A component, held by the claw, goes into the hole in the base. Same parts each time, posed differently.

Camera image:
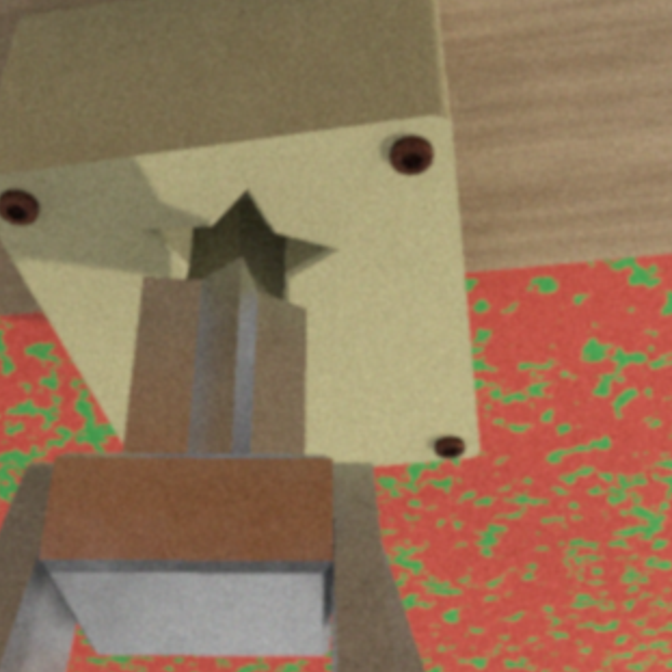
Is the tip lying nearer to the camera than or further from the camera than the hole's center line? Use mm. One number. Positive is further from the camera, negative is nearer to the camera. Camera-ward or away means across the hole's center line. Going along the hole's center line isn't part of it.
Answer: -4

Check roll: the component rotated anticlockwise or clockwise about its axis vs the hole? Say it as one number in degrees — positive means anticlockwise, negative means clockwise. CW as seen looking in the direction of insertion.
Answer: -10

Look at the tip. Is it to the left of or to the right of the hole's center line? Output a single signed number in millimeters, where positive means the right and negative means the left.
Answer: -2
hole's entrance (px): (238, 261)
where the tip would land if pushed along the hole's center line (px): (225, 241)

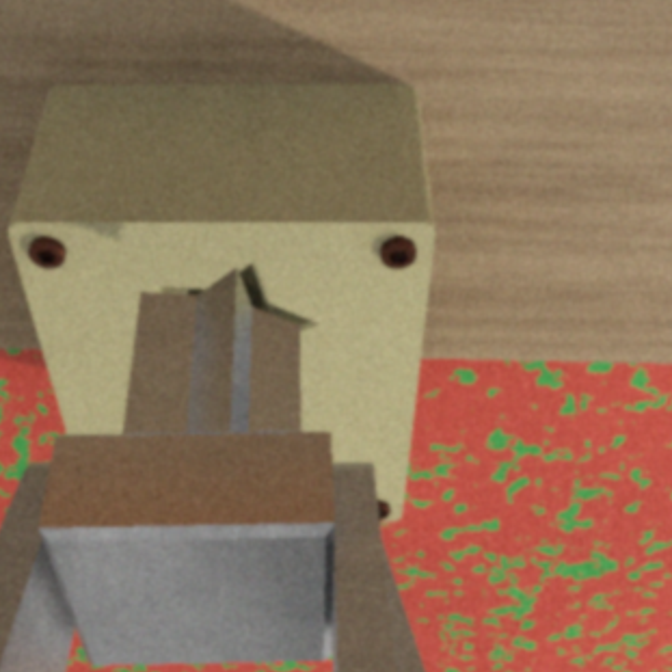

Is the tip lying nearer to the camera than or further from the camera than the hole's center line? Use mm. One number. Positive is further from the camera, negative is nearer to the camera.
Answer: -20

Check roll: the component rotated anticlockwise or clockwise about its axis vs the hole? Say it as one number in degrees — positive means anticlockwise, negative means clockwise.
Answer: 0

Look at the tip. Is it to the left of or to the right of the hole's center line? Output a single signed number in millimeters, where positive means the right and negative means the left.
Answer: -2
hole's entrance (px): (229, 323)
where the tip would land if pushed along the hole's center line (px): (223, 233)

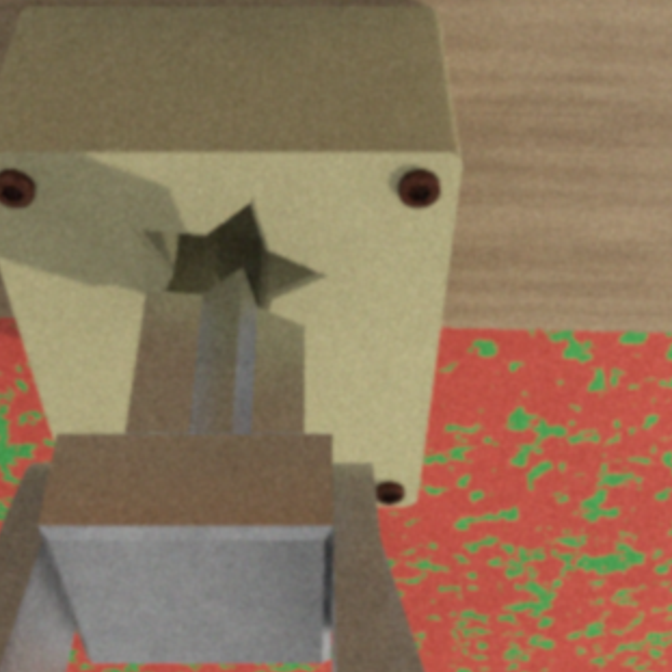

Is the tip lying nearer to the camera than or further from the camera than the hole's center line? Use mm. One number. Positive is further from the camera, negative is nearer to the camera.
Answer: 0

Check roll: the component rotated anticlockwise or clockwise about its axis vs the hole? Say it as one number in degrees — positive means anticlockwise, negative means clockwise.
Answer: 0

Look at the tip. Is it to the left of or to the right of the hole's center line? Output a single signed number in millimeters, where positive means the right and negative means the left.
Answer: 0
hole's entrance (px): (224, 275)
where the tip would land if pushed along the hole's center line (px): (224, 275)

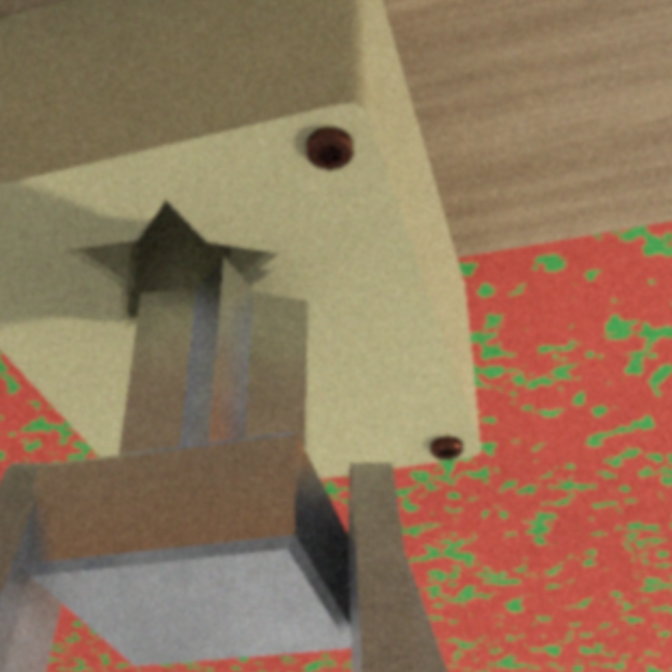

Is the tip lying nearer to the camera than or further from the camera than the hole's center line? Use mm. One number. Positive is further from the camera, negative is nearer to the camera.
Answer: 2

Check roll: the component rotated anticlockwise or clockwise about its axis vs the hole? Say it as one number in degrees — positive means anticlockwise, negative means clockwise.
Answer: -3

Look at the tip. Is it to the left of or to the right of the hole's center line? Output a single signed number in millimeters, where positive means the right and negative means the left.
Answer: 7
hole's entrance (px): (175, 274)
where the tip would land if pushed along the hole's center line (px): (227, 288)

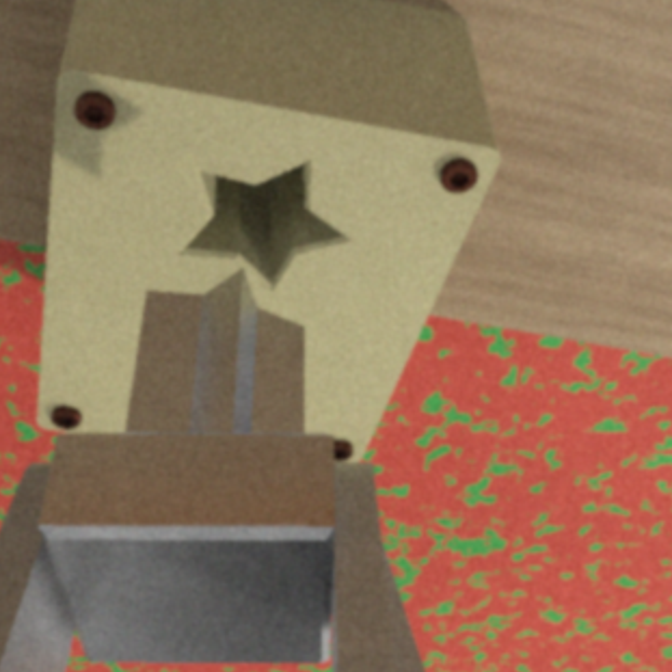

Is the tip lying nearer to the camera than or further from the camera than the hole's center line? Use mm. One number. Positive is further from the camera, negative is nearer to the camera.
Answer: -3

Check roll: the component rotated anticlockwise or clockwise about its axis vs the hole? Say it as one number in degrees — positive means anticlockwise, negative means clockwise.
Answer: 13

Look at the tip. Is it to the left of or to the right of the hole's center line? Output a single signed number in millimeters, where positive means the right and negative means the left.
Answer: -6
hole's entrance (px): (261, 225)
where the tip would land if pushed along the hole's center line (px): (225, 209)

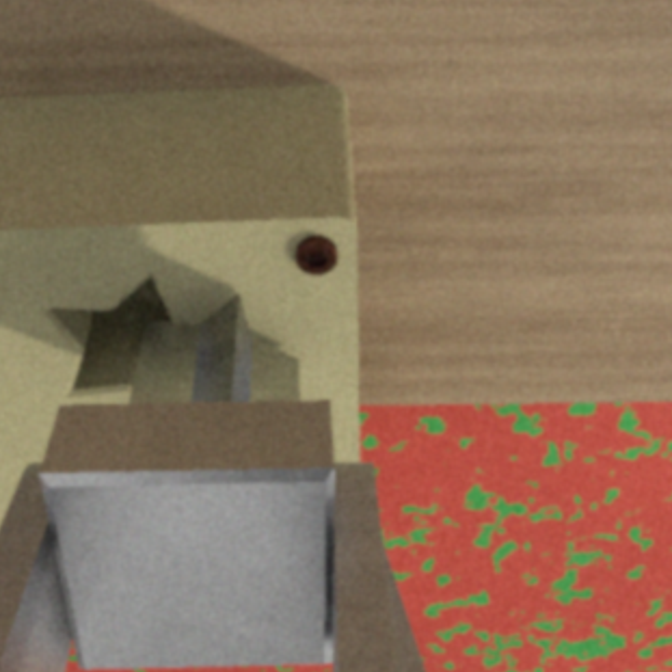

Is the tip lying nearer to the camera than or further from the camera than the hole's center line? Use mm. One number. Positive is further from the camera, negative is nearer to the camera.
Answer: -2

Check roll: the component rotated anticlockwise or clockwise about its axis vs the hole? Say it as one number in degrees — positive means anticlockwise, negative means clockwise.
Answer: -2

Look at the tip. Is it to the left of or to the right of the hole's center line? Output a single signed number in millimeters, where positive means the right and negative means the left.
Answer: 12
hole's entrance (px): (135, 351)
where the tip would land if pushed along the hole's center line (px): (218, 349)

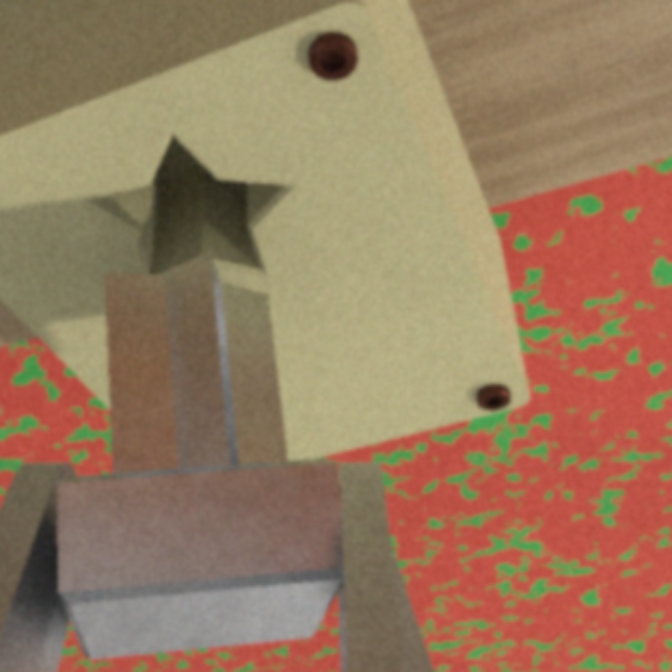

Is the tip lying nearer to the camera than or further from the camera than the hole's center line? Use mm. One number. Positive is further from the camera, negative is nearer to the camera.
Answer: 6

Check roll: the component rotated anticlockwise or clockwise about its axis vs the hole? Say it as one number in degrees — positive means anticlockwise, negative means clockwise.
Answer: -29

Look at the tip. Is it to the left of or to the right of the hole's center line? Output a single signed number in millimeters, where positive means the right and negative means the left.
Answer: -1
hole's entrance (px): (191, 220)
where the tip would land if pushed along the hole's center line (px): (184, 252)

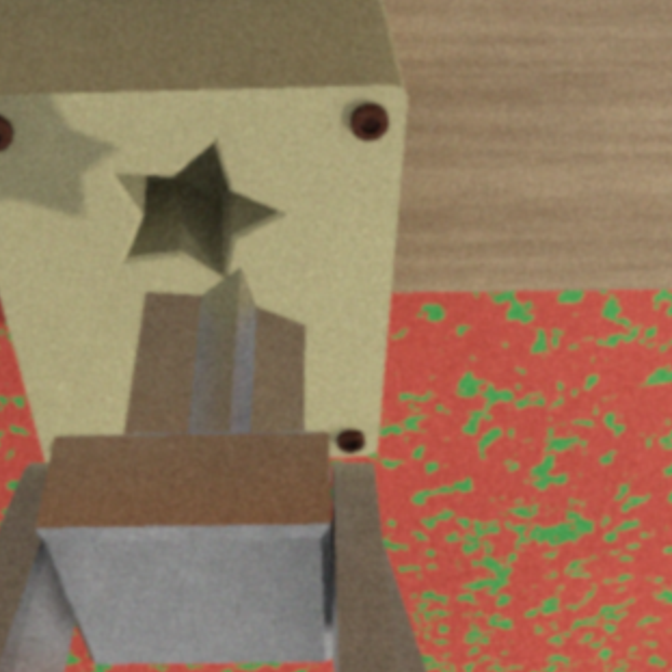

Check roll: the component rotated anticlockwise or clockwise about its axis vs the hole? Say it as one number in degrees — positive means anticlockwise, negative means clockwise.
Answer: 2

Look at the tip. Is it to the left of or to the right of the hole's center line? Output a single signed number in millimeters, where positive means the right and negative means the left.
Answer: 4
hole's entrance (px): (191, 217)
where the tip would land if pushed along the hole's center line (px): (219, 216)
